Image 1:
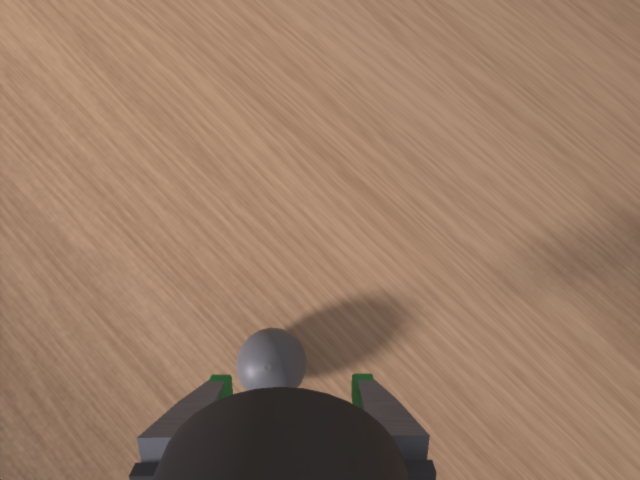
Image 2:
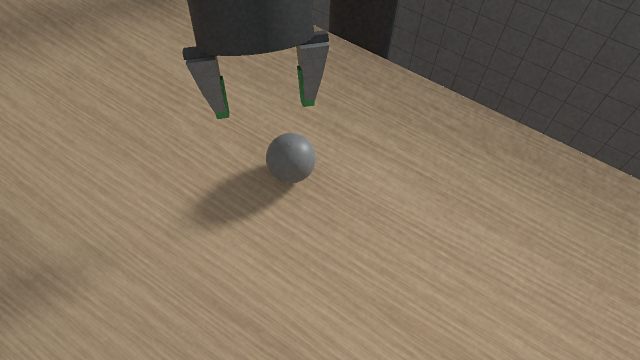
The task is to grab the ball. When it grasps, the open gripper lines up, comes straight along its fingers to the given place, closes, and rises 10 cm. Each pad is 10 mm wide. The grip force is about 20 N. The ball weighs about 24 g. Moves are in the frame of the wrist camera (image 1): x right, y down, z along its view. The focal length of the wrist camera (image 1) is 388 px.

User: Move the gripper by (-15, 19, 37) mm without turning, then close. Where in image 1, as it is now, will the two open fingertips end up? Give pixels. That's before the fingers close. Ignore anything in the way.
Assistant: (221, 395) and (318, 395)

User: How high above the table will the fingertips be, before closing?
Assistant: 43 mm

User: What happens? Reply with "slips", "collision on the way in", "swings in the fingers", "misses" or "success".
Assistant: misses

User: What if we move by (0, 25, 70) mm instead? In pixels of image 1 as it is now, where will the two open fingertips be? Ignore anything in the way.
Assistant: (257, 382) and (342, 382)

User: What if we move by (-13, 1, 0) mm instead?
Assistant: (204, 389) and (323, 388)
